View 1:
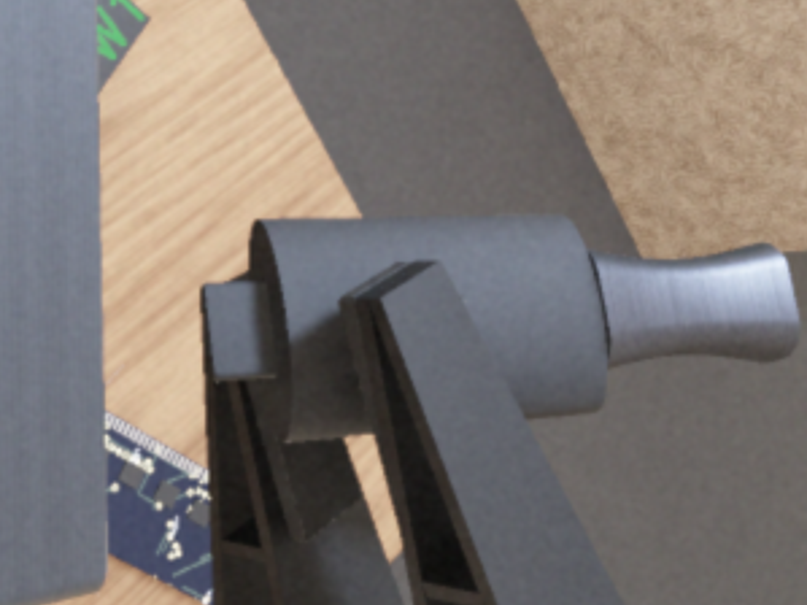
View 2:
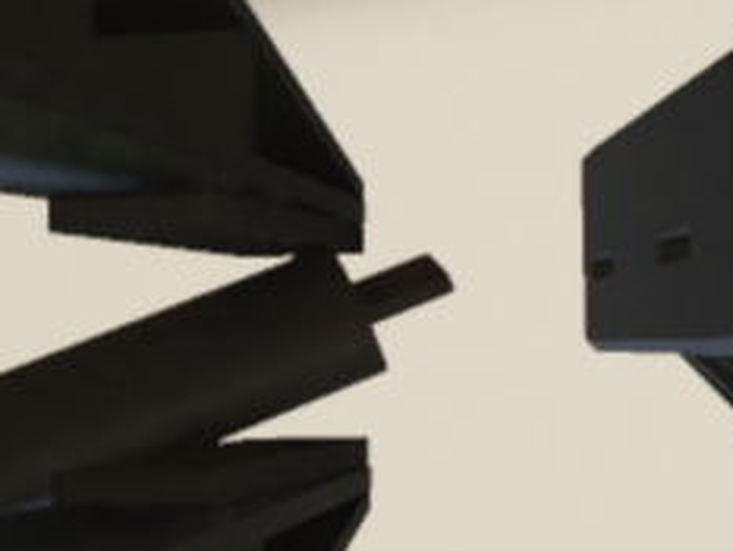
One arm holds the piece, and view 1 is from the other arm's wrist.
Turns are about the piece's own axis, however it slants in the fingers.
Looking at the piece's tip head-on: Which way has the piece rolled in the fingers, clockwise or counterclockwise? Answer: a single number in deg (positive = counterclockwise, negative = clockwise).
15
